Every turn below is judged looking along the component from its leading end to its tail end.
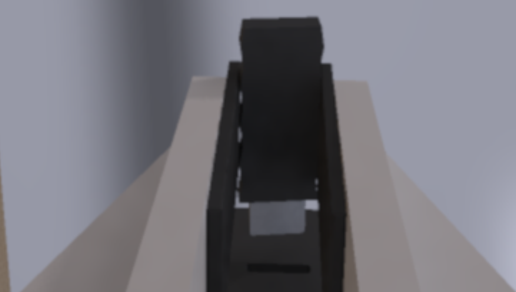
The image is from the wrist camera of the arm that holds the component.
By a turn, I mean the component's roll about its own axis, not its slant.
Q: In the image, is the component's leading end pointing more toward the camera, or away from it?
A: away
